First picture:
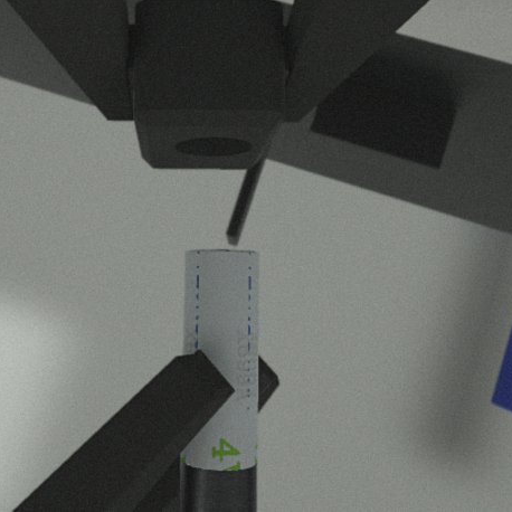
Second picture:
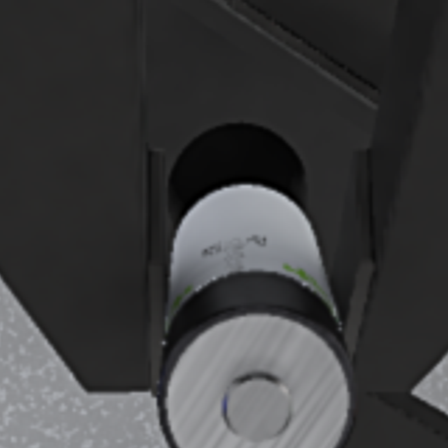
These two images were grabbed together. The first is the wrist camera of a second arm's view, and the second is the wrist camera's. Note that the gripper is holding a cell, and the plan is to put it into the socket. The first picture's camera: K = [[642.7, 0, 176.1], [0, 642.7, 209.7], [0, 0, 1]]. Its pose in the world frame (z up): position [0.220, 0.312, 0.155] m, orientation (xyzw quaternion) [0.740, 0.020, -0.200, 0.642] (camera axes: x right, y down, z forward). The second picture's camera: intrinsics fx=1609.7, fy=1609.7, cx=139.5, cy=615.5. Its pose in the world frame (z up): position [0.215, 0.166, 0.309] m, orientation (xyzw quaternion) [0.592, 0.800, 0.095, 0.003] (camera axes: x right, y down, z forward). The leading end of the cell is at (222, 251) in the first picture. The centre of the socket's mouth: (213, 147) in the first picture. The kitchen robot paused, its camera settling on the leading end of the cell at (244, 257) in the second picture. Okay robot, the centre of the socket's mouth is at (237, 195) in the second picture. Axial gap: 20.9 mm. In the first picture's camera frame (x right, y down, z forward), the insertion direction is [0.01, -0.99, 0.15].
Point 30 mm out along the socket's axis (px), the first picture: (213, 298)
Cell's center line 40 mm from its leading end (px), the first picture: (218, 465)
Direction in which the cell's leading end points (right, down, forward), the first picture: [0.02, -0.99, 0.12]
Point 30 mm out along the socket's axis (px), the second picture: (248, 261)
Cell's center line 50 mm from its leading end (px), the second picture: (257, 404)
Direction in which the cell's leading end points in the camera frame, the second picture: [0.04, -0.41, 0.91]
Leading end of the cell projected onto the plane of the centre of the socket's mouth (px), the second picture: (237, 212)
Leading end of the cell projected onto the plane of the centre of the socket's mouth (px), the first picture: (221, 146)

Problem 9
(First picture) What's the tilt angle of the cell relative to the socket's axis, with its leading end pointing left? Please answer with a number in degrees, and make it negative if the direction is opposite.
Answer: -1.1

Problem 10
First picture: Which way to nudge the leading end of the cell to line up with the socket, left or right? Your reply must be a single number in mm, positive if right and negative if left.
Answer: -1.6

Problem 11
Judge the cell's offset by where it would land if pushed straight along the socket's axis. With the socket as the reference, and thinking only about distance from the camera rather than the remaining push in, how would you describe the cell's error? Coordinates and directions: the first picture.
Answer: Closer to the camera than the target

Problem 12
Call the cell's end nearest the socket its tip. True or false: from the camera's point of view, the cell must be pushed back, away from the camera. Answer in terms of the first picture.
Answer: True

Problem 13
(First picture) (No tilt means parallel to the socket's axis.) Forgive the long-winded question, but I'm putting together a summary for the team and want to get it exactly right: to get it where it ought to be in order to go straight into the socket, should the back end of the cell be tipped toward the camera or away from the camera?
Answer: Toward

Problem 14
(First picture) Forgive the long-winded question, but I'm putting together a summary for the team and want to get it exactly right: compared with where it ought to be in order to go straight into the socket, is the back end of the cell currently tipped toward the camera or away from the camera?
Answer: Away
